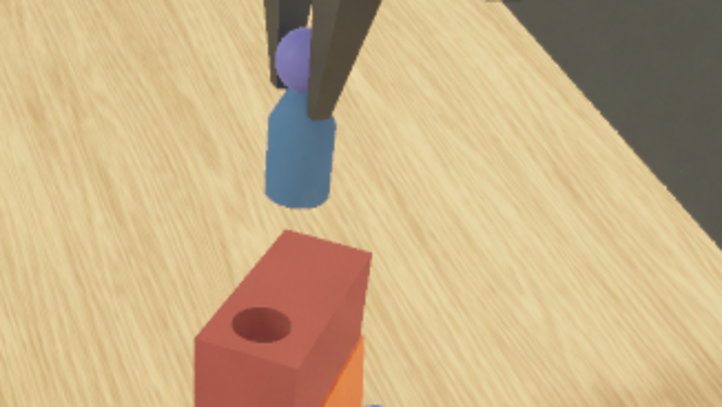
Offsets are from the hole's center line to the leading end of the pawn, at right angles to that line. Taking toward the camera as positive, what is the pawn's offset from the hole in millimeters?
7 mm
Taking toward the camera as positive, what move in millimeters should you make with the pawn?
-7 mm
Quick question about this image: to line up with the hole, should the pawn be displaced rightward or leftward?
It should be displaced leftward.
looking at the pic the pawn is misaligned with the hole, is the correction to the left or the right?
to the left
